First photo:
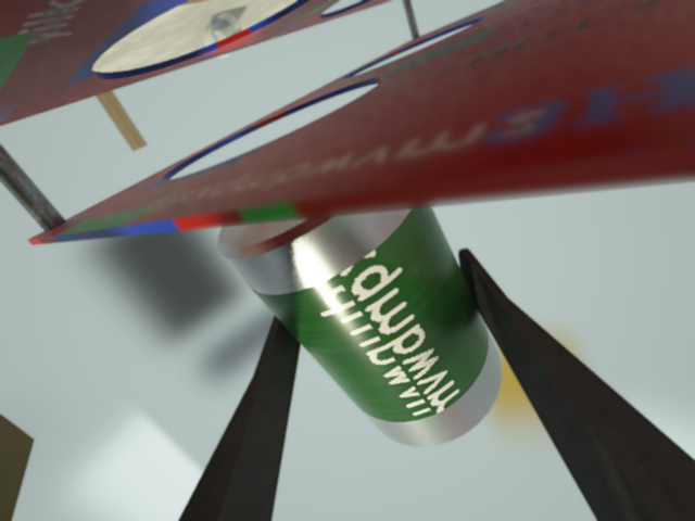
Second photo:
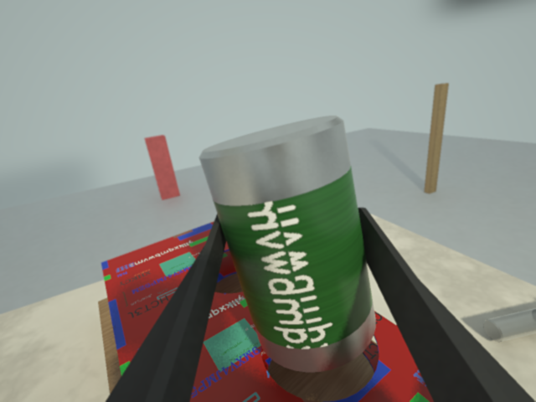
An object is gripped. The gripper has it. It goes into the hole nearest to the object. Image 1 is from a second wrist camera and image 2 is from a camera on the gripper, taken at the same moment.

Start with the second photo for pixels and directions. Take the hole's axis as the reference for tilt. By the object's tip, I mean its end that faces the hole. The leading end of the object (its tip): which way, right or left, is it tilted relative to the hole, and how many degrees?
Right, 8°

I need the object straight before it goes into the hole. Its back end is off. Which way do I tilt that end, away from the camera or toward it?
Toward the camera.
